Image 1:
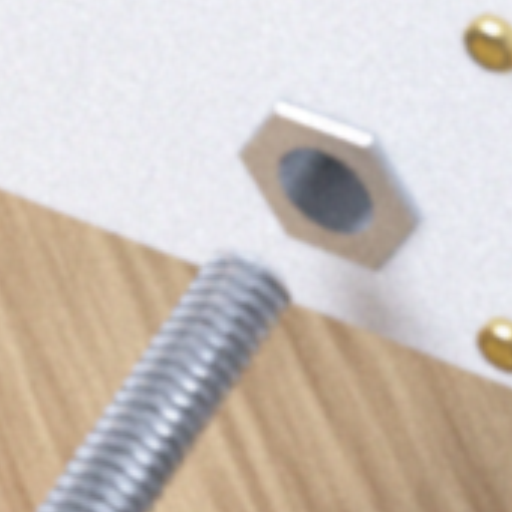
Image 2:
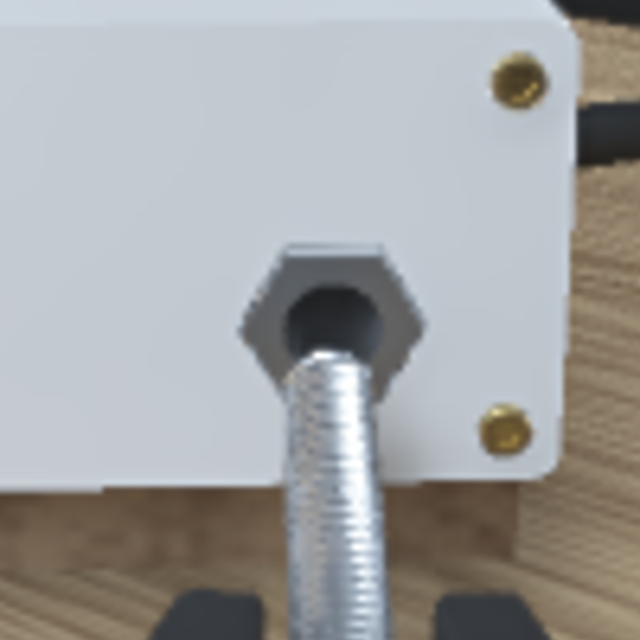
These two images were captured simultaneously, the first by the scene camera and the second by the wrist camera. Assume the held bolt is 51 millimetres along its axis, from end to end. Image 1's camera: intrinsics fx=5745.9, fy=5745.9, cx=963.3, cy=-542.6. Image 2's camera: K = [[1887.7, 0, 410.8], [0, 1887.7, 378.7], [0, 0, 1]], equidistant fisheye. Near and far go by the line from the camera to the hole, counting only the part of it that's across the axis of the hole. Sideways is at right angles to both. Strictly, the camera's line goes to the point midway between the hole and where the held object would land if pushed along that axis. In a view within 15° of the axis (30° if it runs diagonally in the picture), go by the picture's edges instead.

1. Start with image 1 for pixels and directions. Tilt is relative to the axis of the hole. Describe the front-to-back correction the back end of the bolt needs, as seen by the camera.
Leaning toward the camera
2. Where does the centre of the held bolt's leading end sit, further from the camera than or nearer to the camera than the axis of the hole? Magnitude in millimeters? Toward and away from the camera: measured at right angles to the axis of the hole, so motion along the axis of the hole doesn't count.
2 mm further
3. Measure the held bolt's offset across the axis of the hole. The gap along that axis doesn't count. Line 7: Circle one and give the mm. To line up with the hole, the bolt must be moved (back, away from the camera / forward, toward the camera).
Forward, toward the camera, 2 mm
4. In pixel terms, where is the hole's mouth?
[325, 191]
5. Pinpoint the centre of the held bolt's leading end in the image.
[254, 274]
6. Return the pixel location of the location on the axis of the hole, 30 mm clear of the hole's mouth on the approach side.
[127, 431]
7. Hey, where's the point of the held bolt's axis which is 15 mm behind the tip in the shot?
[157, 419]
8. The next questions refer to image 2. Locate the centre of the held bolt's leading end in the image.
[328, 386]
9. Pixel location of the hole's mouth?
[333, 330]
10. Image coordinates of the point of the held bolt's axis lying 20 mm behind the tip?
[335, 533]
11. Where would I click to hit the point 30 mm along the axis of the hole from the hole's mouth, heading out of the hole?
[351, 473]
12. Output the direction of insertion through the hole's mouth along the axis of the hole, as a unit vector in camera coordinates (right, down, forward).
[-0.09, -0.39, 0.91]
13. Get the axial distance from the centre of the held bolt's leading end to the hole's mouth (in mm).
10
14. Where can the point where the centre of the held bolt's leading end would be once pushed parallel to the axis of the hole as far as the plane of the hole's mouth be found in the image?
[323, 344]
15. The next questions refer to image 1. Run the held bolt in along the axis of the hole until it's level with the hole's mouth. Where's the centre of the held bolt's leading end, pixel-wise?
[317, 199]
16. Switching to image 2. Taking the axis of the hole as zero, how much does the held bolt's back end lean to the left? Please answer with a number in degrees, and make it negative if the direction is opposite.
2.3
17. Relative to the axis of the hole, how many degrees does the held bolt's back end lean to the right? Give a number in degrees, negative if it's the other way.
-2.3
